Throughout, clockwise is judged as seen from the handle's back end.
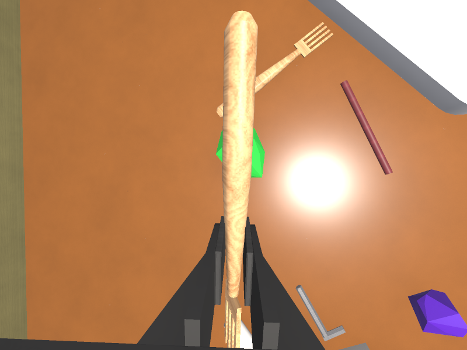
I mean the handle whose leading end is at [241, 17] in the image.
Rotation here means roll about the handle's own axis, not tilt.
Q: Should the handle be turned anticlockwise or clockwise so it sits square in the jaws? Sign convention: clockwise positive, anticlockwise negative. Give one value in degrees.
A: -18
